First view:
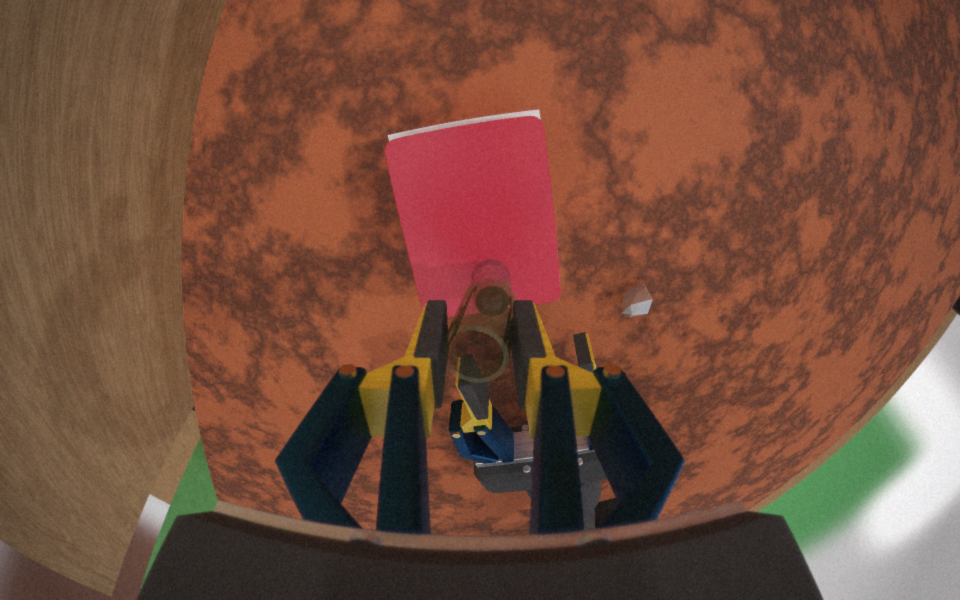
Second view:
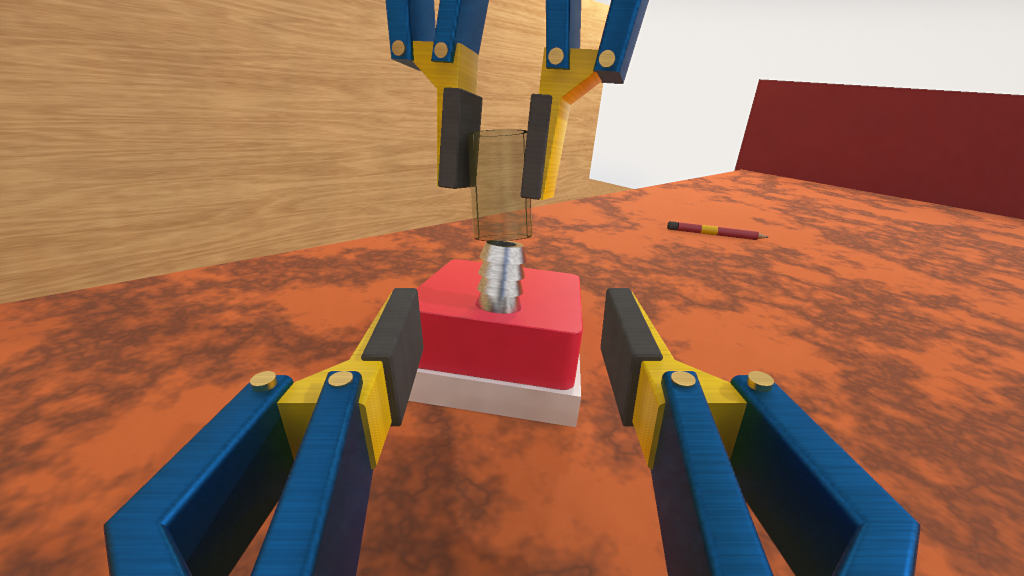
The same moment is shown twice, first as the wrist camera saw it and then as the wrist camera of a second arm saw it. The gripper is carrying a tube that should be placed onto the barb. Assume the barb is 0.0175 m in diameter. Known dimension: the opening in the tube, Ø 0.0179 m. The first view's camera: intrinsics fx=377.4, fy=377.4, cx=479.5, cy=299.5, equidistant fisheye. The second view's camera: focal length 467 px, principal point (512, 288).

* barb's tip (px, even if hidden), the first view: (492, 301)
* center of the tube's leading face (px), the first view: (490, 303)
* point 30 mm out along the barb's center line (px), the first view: (494, 343)
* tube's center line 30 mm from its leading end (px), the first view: (477, 344)
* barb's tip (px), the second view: (504, 243)
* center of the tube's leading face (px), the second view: (503, 237)
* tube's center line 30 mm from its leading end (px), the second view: (499, 151)
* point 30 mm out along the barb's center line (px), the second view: (513, 158)
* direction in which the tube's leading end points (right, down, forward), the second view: [0.04, 0.98, 0.22]
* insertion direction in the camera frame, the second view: [-0.10, 0.96, 0.27]
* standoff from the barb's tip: 2.0 mm
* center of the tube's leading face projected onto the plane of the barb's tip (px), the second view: (502, 243)
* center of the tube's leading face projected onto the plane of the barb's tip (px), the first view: (489, 300)
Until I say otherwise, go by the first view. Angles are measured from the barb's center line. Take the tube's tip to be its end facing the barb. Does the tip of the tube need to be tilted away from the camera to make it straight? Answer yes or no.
no
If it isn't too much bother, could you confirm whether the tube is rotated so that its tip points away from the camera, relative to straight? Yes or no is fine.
Yes
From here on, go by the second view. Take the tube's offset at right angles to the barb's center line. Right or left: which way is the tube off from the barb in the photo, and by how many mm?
Left, 0.8 mm
